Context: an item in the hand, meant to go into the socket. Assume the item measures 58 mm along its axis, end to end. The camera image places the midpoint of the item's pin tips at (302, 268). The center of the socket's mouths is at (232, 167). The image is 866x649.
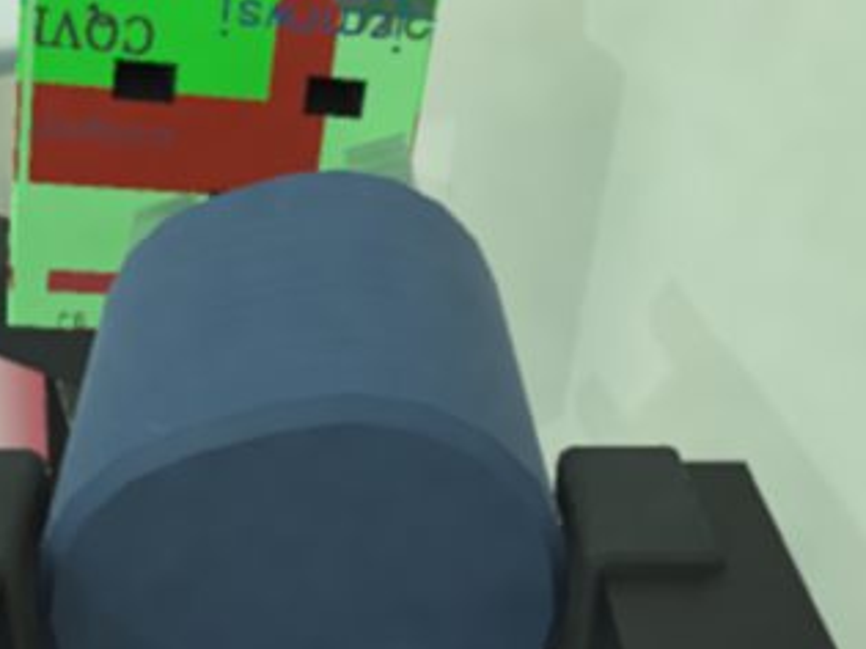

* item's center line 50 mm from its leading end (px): (303, 547)
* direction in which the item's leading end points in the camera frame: [-0.04, -0.49, 0.87]
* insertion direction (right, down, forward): [-0.19, -0.49, 0.85]
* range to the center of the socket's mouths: 17.8 cm
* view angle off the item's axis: 25 deg
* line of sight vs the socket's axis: 22 deg
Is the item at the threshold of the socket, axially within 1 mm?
no
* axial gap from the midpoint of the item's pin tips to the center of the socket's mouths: 25 mm
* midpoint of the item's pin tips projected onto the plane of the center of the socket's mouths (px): (270, 180)
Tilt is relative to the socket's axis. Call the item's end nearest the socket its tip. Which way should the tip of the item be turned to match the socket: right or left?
Left
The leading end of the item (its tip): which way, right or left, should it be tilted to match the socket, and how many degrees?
Left, 8°
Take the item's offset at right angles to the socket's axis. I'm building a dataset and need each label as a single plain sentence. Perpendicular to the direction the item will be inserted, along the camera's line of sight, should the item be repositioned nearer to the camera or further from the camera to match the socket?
It should be repositioned nearer to the camera.
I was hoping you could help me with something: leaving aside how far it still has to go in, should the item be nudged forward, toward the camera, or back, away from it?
forward
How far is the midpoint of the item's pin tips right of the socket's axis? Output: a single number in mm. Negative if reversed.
4
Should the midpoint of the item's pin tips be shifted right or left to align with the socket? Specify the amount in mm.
left, 4 mm
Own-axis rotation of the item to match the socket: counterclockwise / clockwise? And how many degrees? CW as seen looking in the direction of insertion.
clockwise, 25 deg
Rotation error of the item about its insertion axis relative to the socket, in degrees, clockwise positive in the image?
-25
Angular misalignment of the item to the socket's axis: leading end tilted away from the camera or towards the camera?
away
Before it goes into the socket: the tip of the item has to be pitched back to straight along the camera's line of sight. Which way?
Toward the lens
